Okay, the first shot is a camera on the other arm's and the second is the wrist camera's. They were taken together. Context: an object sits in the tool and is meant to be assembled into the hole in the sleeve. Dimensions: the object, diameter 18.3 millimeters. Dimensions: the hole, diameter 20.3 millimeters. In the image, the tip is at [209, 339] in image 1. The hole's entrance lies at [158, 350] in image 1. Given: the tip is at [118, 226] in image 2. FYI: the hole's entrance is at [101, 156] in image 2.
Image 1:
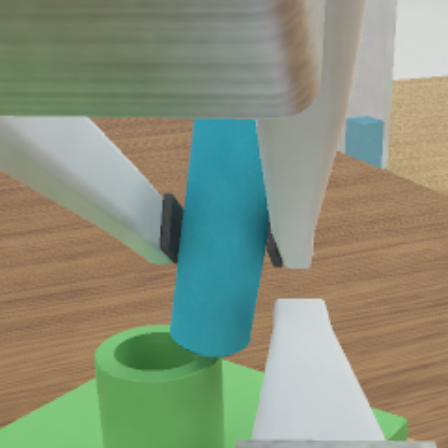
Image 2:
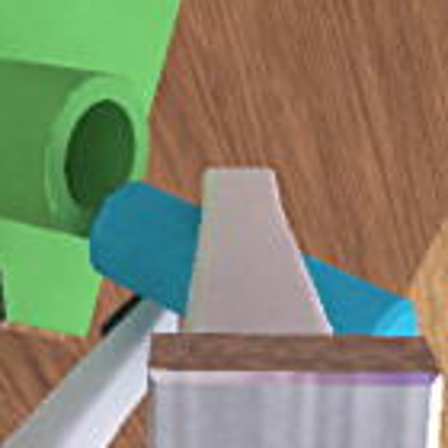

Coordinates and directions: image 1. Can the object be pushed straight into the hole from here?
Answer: Not yet. Tilt the object's rear end 9° left and 6° farther from the camera, pivoting on its tip. Shift the object 1.18 cm left and 0.30 cm farther from the camera. Then push it straight in.
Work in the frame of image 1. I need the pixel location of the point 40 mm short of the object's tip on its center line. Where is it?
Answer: [233, 170]
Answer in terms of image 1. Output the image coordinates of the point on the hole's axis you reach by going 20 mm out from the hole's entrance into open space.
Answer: [152, 269]
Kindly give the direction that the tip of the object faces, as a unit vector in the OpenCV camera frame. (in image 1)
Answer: [-0.16, 0.84, 0.51]
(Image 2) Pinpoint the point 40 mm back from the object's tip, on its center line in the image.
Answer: [305, 316]
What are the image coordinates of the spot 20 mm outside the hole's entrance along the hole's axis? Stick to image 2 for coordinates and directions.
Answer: [195, 175]
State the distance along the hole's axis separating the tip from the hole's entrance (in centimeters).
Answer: 0.36 cm
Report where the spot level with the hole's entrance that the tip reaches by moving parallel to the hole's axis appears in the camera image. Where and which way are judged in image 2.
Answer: [102, 222]
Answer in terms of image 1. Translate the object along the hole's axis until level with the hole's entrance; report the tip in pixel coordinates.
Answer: [209, 353]
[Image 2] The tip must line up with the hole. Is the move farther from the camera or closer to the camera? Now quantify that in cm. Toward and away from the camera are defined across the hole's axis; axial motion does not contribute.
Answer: closer, 0.43 cm
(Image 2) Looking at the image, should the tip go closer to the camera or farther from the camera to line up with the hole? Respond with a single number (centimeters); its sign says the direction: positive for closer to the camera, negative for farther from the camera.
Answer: 0.43
